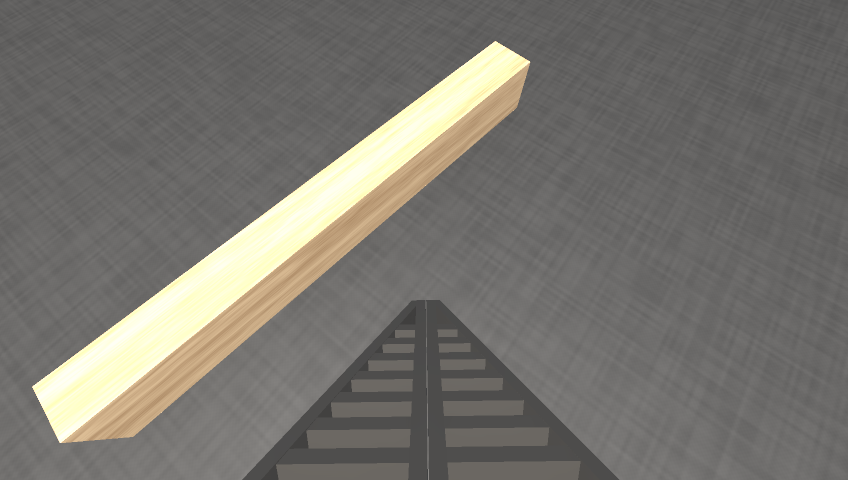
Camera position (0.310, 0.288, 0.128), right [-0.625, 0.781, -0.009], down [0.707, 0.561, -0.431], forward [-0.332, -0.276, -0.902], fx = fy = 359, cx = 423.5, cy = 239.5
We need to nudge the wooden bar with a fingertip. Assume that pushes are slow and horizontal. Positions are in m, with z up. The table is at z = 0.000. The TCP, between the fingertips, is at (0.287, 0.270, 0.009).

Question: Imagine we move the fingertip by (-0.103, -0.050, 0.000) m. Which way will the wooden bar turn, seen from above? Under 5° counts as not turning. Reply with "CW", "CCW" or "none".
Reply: CCW

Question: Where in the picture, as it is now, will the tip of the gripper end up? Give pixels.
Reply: (479, 78)

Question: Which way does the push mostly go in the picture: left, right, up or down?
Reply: up

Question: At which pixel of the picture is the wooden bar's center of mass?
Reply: (342, 207)
